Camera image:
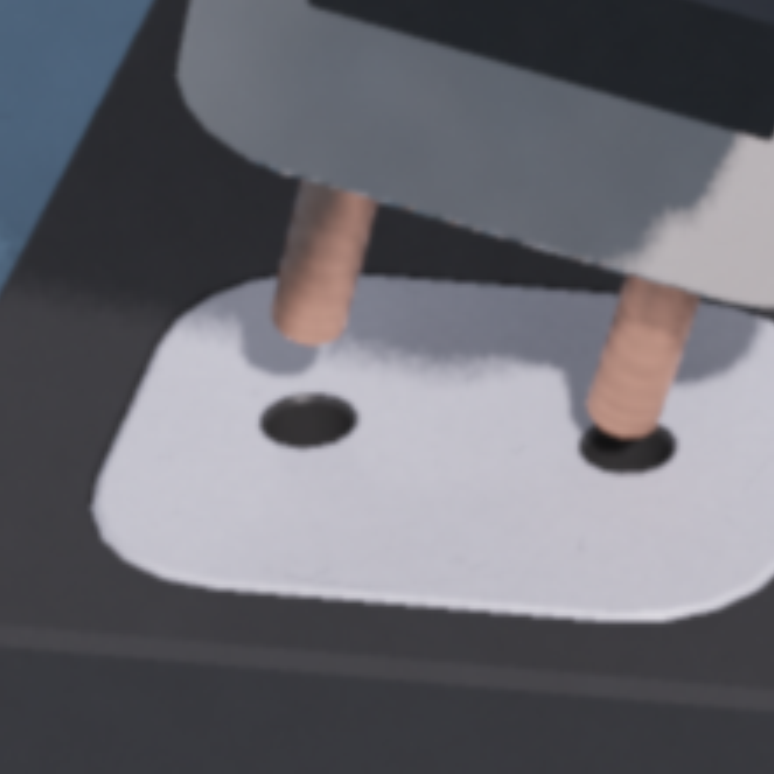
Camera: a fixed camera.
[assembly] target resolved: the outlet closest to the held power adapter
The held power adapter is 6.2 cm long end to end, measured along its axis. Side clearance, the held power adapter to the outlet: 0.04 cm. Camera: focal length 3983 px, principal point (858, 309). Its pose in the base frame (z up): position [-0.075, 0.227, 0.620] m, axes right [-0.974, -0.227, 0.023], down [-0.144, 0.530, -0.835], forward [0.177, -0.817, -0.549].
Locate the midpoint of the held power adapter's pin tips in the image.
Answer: (464, 370)
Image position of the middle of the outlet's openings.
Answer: (467, 433)
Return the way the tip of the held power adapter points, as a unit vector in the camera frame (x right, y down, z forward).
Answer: [-0.27, 0.71, 0.65]
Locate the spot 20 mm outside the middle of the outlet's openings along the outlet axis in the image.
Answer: (456, 140)
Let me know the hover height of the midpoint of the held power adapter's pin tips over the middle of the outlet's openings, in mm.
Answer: 4.5 mm
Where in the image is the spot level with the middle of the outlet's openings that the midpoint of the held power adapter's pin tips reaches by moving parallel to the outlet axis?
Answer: (467, 433)
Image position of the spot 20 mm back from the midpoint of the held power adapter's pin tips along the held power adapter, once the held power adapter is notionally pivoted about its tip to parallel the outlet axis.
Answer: (453, 71)
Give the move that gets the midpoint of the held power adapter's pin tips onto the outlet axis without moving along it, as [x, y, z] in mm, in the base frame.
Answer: [0.0, 0.0, 0.0]
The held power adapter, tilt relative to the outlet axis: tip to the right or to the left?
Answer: Left
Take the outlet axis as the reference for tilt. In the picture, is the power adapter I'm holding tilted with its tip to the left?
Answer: Yes
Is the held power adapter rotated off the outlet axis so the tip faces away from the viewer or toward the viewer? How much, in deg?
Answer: Away, 11°
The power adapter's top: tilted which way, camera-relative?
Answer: Toward the camera.
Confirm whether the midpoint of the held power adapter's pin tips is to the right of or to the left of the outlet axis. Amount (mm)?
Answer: 0.0 mm
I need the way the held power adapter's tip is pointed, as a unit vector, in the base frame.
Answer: [0.27, -0.10, -0.96]
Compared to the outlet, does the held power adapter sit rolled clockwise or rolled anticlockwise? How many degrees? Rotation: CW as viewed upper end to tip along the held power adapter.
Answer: 0°
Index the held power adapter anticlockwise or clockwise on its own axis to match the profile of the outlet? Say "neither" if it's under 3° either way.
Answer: neither
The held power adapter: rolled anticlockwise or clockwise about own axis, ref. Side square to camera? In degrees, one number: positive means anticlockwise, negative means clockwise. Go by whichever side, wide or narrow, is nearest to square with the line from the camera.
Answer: 0
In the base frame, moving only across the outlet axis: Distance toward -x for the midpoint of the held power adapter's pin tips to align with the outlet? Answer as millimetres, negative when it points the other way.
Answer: 0.0
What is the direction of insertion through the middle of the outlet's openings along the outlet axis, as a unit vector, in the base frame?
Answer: [0.00, 0.00, -1.00]
